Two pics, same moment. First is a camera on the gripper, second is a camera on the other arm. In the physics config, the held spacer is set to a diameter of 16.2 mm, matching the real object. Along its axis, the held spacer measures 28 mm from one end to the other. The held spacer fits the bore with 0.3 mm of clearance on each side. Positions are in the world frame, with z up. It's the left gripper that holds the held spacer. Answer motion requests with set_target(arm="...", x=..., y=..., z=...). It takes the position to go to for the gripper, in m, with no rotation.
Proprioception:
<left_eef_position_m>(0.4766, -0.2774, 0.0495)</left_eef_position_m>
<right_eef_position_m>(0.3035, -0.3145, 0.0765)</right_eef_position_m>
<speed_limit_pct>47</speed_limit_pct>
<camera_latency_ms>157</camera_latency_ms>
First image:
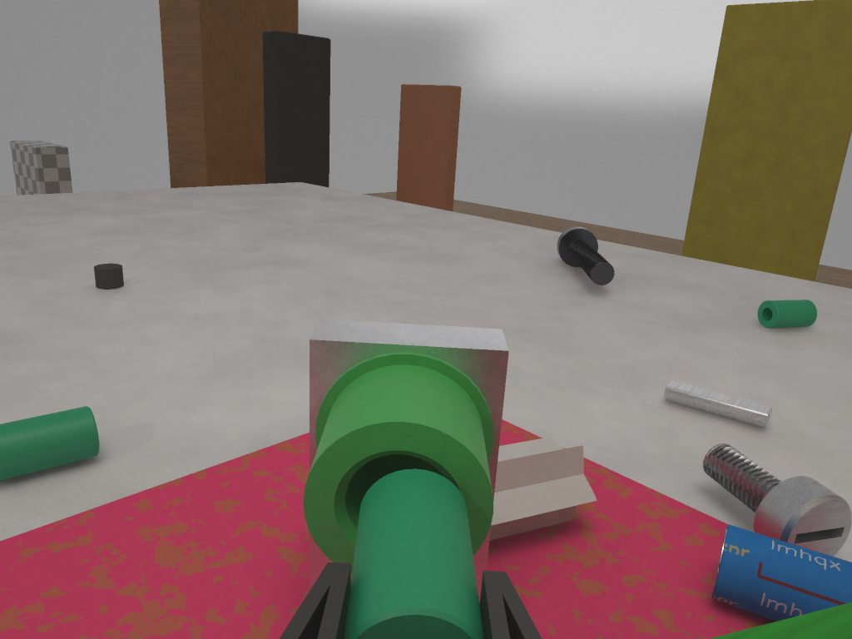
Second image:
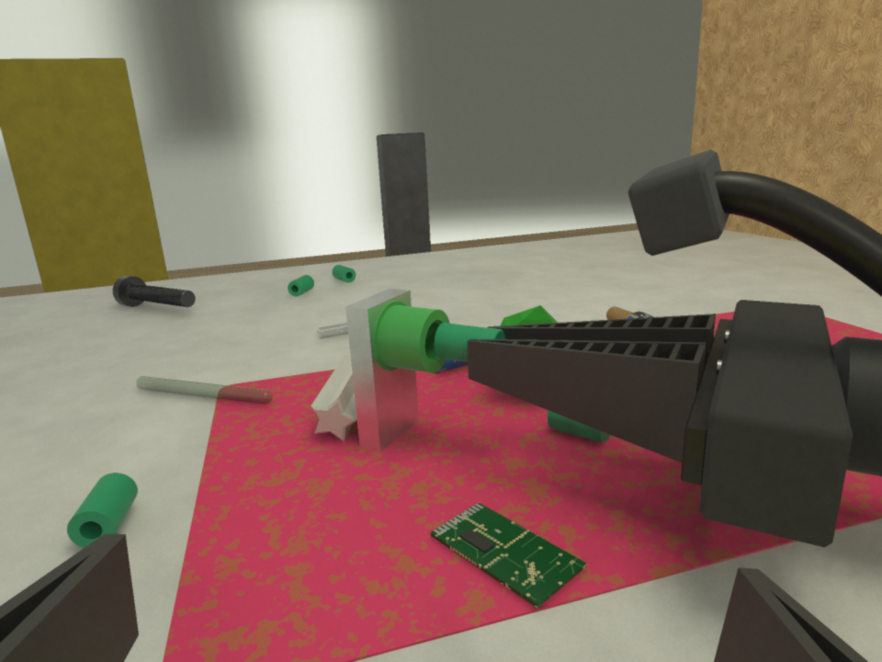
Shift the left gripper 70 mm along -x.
set_target(arm="left", x=0.4066, y=-0.2774, z=0.0495)
